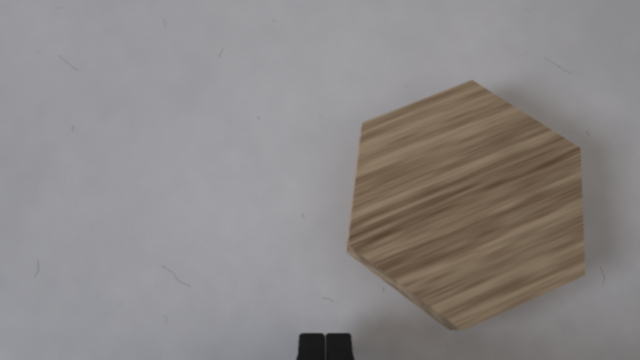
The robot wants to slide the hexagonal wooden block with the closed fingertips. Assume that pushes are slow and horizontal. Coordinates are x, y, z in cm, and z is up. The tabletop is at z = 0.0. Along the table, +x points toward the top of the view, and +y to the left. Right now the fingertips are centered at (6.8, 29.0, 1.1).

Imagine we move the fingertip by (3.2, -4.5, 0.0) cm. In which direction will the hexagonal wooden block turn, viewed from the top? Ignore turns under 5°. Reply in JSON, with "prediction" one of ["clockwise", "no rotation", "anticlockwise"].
{"prediction": "anticlockwise"}
